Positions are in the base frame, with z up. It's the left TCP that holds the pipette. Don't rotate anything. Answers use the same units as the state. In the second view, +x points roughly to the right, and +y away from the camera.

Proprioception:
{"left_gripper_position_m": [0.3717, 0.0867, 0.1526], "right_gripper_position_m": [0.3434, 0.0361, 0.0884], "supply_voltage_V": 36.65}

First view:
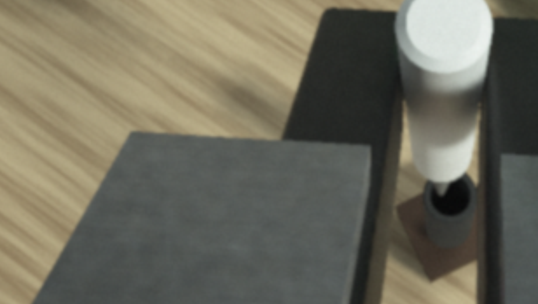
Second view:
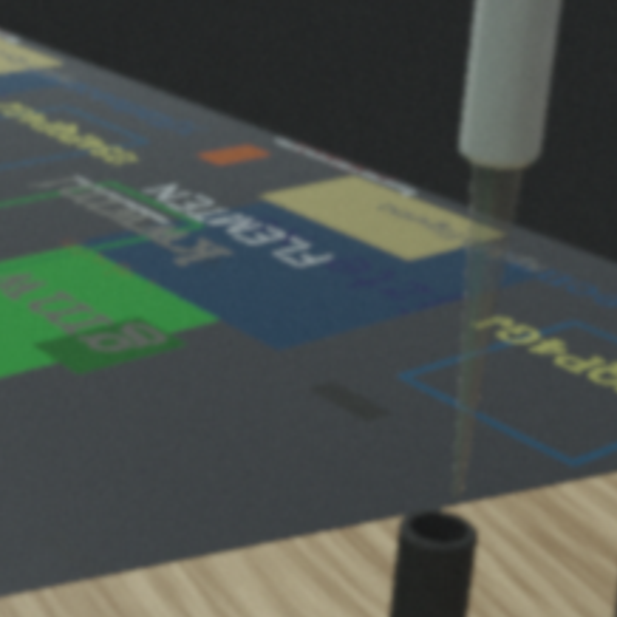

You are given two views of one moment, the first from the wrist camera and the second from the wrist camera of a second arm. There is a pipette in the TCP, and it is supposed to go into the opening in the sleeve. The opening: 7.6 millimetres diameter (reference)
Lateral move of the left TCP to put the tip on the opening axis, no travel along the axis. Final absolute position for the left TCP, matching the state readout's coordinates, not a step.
[0.3701, 0.0875, 0.1526]

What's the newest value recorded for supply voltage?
36.65 V
